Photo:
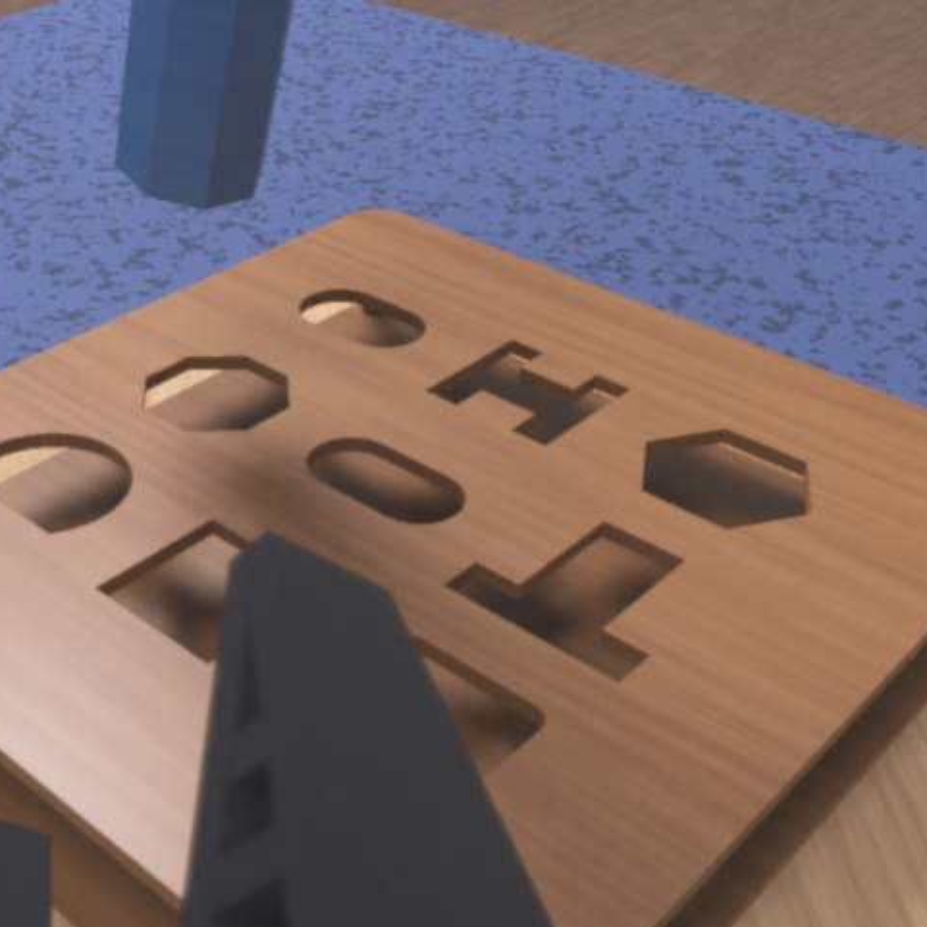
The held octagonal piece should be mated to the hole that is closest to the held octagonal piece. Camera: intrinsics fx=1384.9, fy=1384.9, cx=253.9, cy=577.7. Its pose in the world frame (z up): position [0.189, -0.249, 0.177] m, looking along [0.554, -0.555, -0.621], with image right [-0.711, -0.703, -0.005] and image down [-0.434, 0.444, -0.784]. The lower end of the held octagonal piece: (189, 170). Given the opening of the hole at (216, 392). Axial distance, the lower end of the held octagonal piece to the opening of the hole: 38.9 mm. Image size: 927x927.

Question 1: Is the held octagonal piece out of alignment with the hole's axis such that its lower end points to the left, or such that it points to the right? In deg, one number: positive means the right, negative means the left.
-9.4
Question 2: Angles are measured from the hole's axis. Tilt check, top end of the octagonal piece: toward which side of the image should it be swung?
Left
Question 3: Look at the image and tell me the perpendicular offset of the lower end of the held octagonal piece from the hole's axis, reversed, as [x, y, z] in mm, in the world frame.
[-5.1, 0.0, 0.0]
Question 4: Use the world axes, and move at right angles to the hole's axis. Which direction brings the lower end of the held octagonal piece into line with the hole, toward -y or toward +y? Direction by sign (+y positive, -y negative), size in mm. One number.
0.0
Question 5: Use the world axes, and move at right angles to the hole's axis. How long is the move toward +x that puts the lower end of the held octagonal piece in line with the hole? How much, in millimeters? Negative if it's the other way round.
-5.1
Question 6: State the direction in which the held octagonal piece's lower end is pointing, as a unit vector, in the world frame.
[0.22, 0.02, -0.98]
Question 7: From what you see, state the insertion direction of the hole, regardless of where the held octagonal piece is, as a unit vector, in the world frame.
[0.00, 0.00, -1.00]
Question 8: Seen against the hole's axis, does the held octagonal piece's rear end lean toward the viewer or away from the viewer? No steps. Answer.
toward
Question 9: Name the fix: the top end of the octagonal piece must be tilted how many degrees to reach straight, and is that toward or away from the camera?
8.3 degrees away from the camera
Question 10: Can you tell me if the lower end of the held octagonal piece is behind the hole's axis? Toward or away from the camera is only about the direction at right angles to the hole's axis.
yes
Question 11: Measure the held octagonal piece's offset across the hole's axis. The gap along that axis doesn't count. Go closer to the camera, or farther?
Closer.
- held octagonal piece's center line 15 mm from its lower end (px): (201, 82)
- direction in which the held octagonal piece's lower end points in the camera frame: [-0.16, 0.68, 0.71]
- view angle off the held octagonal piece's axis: 60.2 degrees
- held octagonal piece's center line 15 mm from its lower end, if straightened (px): (185, 75)
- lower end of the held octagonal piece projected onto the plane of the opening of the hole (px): (196, 381)
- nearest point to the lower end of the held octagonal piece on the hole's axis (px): (210, 178)
